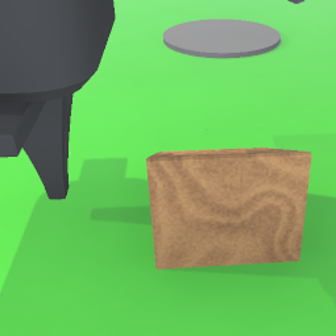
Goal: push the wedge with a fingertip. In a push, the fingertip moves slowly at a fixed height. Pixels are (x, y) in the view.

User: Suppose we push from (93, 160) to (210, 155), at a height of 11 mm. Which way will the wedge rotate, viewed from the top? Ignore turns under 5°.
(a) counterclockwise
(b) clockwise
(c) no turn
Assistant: b
